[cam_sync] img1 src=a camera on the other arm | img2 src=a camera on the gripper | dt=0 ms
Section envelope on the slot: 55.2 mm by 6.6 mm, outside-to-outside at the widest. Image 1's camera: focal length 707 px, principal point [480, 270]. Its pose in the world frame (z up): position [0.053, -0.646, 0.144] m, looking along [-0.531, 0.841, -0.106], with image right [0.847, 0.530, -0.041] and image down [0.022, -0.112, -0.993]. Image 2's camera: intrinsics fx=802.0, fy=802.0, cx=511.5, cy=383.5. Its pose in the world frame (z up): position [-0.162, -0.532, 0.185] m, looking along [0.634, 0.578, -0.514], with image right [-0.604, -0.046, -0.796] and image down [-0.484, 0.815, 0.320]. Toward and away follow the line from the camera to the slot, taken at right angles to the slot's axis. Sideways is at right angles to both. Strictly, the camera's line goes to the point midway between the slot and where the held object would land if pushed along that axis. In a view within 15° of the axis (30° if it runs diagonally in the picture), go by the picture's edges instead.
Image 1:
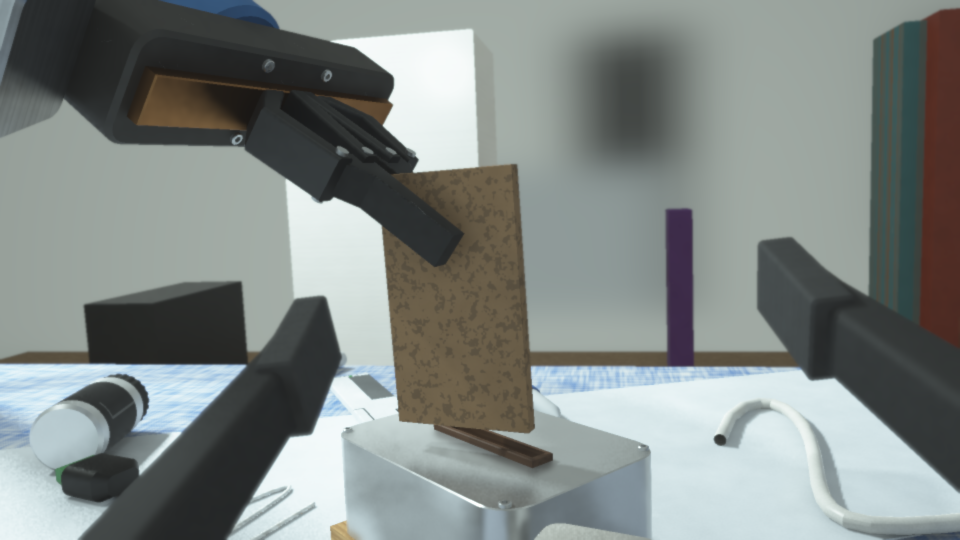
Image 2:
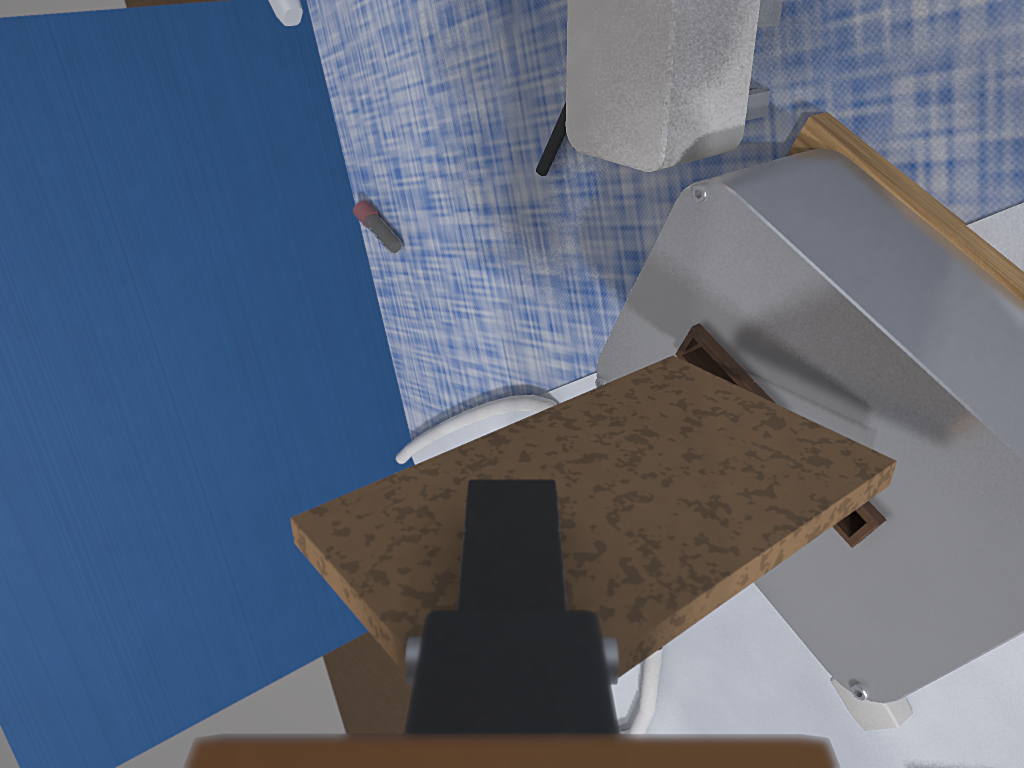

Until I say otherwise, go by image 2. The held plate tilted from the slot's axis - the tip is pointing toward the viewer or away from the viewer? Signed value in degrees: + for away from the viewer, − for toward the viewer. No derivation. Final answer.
2
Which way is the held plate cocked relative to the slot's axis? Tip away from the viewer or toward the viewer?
away
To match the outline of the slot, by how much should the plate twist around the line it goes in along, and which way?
Clockwise, 25°.
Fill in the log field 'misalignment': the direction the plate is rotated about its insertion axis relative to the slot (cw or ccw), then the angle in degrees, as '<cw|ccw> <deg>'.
ccw 25
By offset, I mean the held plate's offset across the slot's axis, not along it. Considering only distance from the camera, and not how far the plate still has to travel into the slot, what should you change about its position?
Move it farther from the camera
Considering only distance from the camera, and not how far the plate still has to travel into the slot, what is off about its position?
It is too close to the camera
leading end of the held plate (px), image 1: [464, 425]
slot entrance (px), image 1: [488, 436]
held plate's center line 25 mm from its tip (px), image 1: [459, 359]
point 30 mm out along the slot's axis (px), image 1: [485, 360]
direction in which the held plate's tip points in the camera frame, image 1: [0.07, 0.99, 0.12]
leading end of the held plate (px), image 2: [770, 413]
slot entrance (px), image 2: [767, 432]
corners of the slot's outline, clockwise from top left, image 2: [692, 337], [866, 522], [849, 537], [681, 355]
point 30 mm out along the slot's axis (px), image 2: [674, 483]
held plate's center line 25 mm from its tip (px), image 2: [691, 455]
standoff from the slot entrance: 7.4 mm
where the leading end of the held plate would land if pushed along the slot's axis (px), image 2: [792, 401]
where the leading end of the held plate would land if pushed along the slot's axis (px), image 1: [465, 444]
